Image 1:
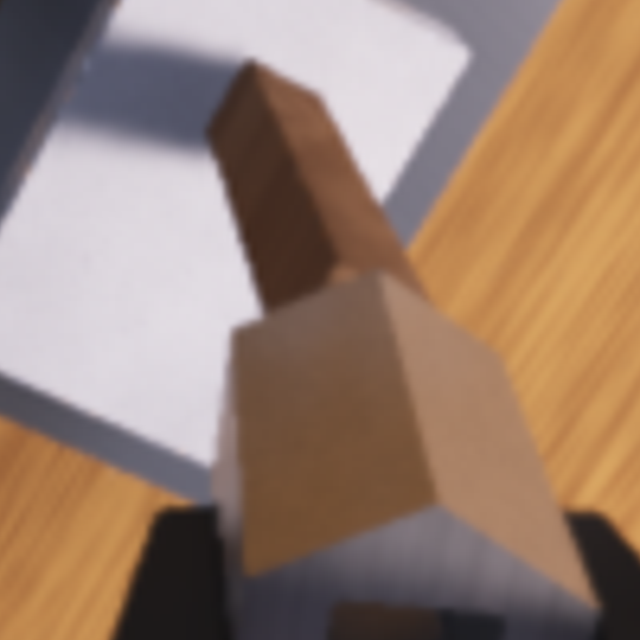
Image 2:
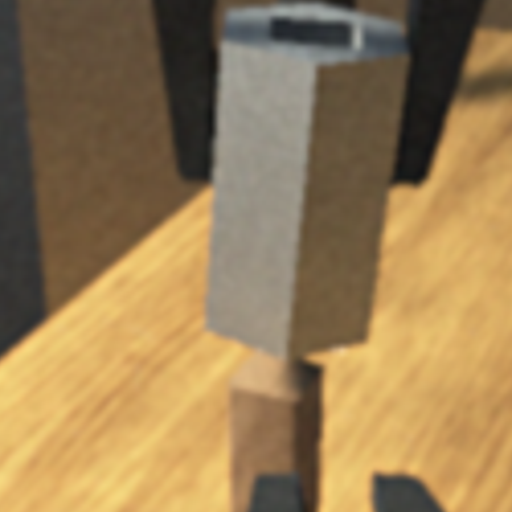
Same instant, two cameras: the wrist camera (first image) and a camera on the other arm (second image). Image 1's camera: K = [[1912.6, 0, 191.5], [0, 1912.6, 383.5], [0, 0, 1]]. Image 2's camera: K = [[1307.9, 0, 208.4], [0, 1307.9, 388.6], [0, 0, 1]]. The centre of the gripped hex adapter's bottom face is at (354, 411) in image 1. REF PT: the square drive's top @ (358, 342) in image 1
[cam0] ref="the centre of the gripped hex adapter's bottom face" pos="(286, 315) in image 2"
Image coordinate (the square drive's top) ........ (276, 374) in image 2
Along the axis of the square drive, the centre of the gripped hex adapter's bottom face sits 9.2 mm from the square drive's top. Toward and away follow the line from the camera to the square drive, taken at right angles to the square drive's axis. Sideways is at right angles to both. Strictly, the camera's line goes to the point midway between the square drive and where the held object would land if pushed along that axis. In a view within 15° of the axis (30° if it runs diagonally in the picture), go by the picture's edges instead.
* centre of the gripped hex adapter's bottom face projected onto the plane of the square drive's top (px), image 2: (285, 364)
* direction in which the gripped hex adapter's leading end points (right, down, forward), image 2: [-0.06, 0.85, 0.53]
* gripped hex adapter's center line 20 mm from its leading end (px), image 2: (297, 202)
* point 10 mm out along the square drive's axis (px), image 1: (375, 383)
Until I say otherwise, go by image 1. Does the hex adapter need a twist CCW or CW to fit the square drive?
It needs a 23° twist CW.
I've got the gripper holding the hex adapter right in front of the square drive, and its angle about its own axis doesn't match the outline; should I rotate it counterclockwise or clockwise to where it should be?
Rotate it 23° clockwise.
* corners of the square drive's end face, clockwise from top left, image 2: (257, 348), (326, 364), (297, 402), (225, 384)
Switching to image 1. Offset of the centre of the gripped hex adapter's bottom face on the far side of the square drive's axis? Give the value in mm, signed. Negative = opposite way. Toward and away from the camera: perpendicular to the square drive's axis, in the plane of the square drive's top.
2
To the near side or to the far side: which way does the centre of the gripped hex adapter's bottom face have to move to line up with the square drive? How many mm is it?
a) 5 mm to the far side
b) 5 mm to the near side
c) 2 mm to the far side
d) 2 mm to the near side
d
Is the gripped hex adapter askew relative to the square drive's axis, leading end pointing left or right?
right
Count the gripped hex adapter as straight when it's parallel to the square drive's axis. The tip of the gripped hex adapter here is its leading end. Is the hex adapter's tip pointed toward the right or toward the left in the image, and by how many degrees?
Toward the right, 4°
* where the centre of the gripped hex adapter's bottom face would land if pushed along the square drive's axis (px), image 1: (339, 372)
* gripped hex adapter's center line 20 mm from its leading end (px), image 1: (373, 510)
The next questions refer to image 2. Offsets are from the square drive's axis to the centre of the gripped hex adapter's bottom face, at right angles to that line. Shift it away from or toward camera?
Toward
